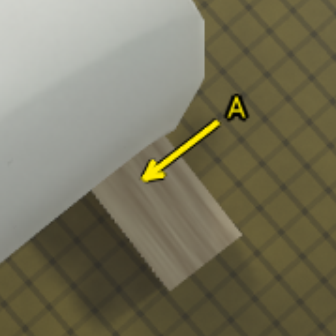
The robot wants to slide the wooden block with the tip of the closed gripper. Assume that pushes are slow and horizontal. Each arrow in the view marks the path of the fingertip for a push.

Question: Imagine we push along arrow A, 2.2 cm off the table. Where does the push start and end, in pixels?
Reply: From [216, 123] to [145, 177]

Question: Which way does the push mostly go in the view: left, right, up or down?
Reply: left

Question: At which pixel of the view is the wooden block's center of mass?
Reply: [161, 209]

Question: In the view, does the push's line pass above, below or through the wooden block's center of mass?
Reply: Above it

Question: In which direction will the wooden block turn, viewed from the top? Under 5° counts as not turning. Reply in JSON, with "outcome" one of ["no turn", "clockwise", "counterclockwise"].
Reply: {"outcome": "counterclockwise"}
